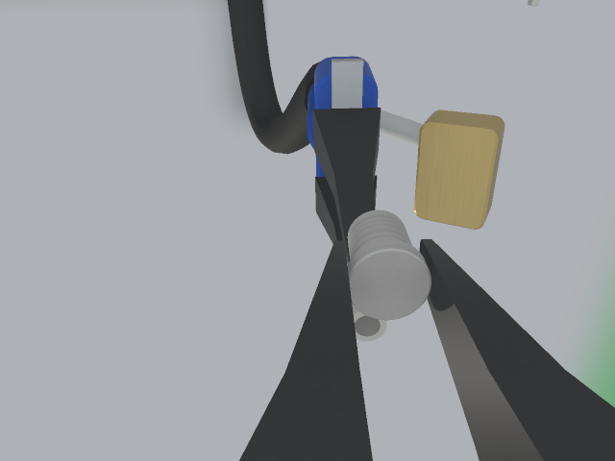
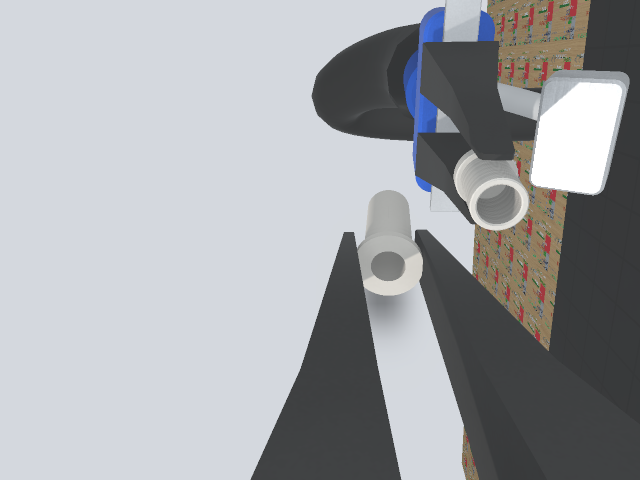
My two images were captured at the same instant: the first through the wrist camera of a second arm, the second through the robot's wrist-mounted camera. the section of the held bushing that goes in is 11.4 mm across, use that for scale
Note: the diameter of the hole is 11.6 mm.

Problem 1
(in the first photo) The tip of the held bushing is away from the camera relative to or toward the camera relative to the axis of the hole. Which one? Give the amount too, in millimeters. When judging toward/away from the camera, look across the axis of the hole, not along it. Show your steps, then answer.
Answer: The first photo: tip at [367, 326], hole at [376, 236]
The second photo: tip at [388, 209], hole at [499, 205]
Let g be the gap along the axis, d the offset away from the first photo's camera, and s the offset to the right in the first photo
s ≈ -7.1 mm
In the first photo it looks -24.9 mm out along the axis: 0.46 g - 0.88 d - 0.05 s = -24.9
In the second photo it looks -26.5 mm across the axis (right is positive): -0.76 d + 0.65 s = -26.5
Solving: g = 0.2 mm, d = 28.8 mm
So: away, 28.8 mm
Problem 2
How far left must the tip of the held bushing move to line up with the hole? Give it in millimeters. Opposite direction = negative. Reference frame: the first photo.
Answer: -7.1
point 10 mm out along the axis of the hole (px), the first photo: [372, 220]
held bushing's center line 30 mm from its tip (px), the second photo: [388, 263]
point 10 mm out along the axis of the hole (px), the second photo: [507, 221]
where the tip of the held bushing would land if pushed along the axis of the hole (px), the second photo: [388, 208]
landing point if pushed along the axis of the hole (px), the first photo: [367, 326]
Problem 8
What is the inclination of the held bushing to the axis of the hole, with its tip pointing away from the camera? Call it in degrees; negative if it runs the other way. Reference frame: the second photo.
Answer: 0
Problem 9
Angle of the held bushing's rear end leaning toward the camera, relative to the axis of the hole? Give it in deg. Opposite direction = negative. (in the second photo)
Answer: 0
